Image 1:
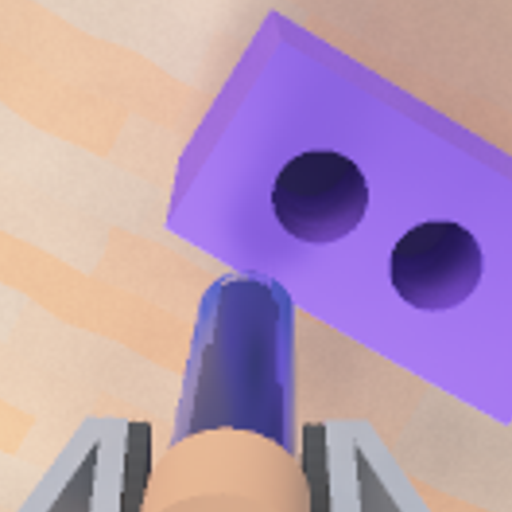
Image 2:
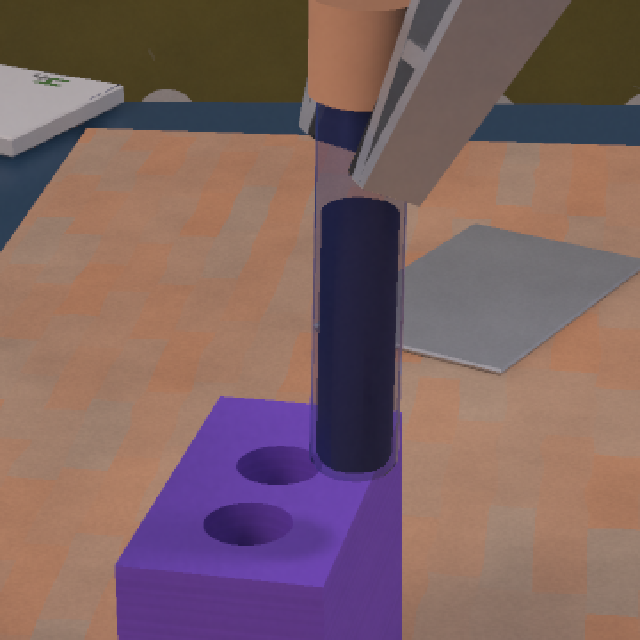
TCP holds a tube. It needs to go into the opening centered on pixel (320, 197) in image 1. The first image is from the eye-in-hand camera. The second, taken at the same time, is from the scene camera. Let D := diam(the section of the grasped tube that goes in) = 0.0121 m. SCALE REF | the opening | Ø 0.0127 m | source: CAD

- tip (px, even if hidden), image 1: [246, 314]
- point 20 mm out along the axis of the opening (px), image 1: [330, 234]
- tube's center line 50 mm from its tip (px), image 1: [229, 486]
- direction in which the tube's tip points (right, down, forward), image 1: [0.04, -0.04, 1.00]
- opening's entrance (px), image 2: [248, 523]
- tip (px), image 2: [353, 462]
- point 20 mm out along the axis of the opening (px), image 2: [245, 393]
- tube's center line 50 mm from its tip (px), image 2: [363, 117]
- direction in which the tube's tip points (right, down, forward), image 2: [-0.02, 0.92, 0.38]
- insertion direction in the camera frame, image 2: [0.01, 0.94, 0.35]
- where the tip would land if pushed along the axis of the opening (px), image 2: [354, 540]
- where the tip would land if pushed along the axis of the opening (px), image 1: [245, 287]
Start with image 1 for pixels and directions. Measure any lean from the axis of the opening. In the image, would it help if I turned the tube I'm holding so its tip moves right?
No
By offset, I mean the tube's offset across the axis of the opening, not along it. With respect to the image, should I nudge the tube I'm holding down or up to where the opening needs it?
up
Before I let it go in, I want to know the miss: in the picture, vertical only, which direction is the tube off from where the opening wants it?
Down
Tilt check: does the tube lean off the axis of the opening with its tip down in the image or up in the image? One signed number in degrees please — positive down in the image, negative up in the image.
-1
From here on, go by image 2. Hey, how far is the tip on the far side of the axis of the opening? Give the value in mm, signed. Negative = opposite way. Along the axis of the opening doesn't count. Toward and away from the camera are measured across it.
-5
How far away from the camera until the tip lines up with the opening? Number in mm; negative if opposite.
5
